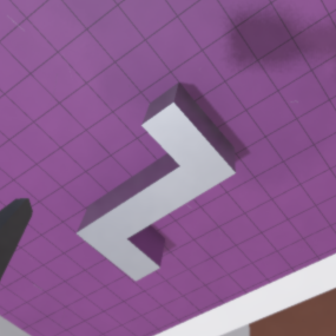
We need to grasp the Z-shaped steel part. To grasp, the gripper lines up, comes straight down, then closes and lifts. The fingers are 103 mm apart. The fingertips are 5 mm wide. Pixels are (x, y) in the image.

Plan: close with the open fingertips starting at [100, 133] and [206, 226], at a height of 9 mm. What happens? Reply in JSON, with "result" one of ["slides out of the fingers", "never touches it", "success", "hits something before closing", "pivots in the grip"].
{"result": "success"}
